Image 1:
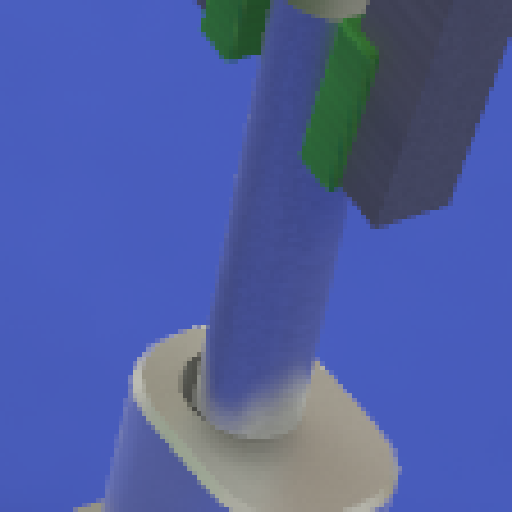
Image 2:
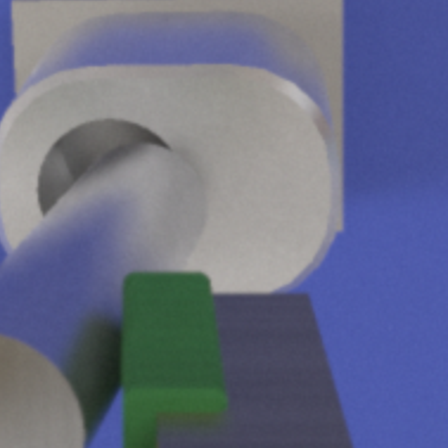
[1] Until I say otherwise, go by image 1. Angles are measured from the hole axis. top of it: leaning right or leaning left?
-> left
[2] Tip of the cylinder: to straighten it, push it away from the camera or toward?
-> Away
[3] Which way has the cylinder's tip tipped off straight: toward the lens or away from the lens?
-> Toward the lens, by 6°.
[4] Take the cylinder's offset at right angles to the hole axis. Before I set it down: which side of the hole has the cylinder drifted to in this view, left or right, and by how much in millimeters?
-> Right, 1.4 millimeters
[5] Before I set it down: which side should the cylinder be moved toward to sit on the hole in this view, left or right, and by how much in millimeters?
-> Left, 1.4 millimeters
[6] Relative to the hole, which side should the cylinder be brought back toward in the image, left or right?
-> Left
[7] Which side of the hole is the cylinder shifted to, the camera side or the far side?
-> The camera side, 3.6 mm.
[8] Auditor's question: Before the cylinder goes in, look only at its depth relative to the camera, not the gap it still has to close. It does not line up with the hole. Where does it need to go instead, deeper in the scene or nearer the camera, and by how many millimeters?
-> Deeper in the scene, 3.6 mm
